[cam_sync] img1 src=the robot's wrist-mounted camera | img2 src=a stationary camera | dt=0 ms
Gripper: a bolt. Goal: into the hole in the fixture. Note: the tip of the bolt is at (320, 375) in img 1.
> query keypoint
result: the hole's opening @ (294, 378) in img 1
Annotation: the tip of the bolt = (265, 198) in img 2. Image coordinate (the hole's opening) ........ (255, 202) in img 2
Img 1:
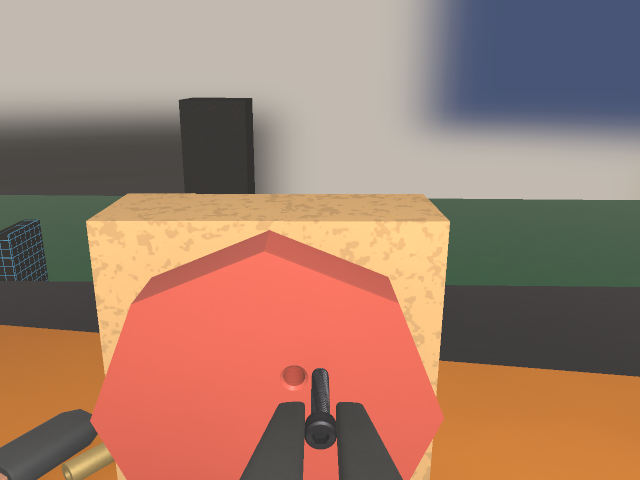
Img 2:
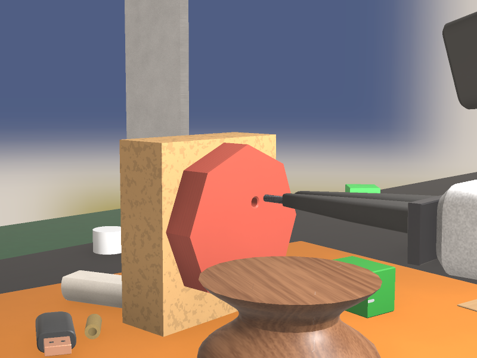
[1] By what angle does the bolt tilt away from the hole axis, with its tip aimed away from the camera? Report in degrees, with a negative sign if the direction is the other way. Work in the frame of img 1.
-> 1
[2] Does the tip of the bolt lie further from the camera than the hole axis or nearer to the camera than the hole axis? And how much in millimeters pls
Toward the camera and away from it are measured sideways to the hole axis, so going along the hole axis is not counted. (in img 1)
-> 1.9 mm nearer
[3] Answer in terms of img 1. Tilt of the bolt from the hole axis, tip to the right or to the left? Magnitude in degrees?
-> 1° right
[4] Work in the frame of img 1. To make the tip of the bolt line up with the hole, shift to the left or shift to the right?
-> left
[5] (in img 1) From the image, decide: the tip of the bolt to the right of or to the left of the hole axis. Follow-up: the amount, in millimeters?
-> 6.0 mm right
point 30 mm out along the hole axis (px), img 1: (290, 466)
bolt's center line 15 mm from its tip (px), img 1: (320, 412)
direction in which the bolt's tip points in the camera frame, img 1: [0.00, -0.27, 0.96]
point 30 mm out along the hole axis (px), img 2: (301, 209)
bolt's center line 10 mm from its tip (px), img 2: (279, 199)
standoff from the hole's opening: 1.9 mm
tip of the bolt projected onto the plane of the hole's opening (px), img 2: (262, 197)
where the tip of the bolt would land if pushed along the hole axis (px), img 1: (319, 370)
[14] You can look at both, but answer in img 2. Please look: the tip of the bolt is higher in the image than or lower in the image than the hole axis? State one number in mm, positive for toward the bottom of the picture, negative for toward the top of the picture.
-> -3.1
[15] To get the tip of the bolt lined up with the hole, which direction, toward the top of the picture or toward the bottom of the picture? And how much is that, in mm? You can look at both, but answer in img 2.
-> 3.1 mm down
